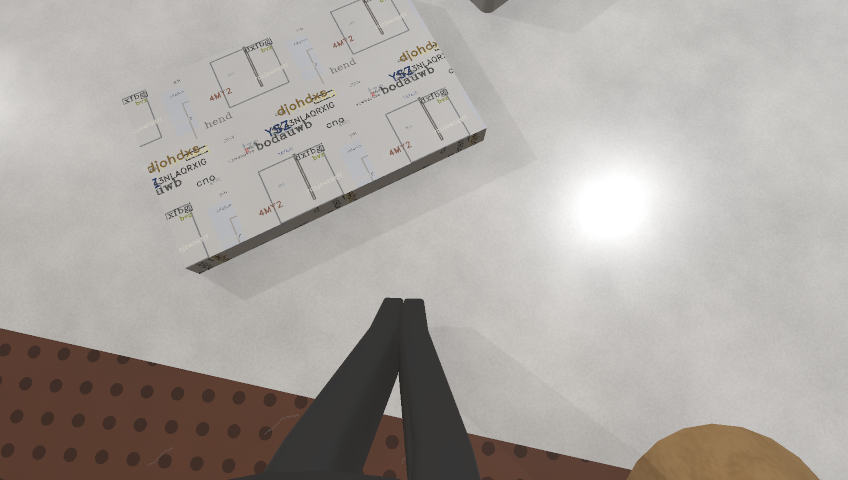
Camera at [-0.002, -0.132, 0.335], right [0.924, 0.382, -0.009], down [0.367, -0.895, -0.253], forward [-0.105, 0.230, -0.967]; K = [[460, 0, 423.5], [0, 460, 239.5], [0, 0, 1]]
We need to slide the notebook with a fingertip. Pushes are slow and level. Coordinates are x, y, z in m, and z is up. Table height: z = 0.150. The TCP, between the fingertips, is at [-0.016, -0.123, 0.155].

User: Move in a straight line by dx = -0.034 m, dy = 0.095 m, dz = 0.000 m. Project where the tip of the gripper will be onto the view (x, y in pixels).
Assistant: [416, 90]

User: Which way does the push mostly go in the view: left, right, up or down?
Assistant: up

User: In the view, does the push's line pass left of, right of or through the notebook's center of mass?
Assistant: Right of it

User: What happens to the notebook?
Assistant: It slides, and turns counterclockwise by about 30° (seen from above).
